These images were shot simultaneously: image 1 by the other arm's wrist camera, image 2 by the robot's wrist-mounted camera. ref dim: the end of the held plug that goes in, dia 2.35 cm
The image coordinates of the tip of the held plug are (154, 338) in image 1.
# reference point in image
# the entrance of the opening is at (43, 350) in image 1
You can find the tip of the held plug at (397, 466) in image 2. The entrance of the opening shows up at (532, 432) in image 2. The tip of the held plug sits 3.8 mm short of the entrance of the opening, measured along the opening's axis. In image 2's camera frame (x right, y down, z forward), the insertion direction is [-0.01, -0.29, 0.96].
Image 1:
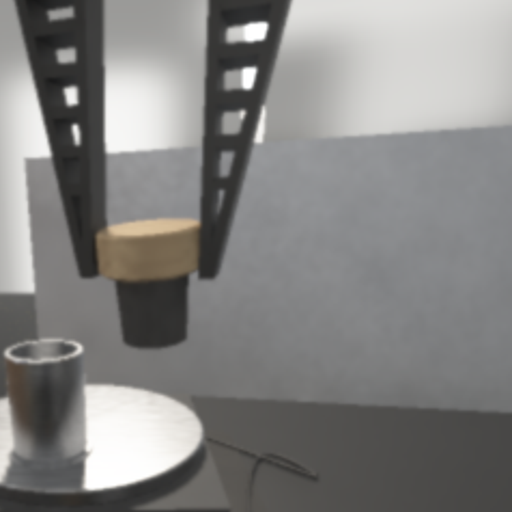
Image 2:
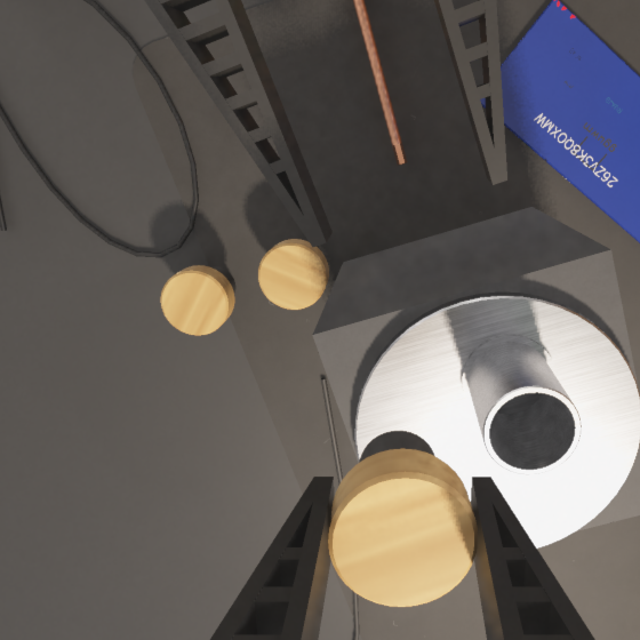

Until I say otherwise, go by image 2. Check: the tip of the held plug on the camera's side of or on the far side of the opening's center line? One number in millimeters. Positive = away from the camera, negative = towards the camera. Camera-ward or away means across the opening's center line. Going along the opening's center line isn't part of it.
0.2

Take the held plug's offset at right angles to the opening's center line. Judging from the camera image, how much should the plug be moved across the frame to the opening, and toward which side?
38.5 mm toward the right

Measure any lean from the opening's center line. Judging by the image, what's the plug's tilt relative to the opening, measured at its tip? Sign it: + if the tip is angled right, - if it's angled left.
-3°

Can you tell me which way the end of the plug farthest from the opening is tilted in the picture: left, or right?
Right

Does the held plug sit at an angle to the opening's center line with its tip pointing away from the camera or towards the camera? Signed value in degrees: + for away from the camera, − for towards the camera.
4

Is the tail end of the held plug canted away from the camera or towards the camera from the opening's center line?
Towards

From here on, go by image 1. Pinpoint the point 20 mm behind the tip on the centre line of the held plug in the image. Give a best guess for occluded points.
(151, 278)

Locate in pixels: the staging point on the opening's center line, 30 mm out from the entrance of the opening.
(37, 261)

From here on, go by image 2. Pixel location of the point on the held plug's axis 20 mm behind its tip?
(400, 504)

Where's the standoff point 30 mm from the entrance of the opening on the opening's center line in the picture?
(560, 494)

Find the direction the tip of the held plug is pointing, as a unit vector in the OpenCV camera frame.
[-0.04, -0.21, 0.98]

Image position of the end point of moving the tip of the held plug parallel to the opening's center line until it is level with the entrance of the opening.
(397, 459)

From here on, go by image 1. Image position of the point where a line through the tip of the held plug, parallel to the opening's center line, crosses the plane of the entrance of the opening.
(154, 348)

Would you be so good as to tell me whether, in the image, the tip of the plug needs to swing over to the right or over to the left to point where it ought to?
It needs to swing 3° over to the left.

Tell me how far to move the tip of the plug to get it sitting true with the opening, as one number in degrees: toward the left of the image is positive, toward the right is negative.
3°

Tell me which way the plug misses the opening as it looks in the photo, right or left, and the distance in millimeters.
Right, 38.3 millimeters

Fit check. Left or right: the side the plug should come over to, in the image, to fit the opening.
Left
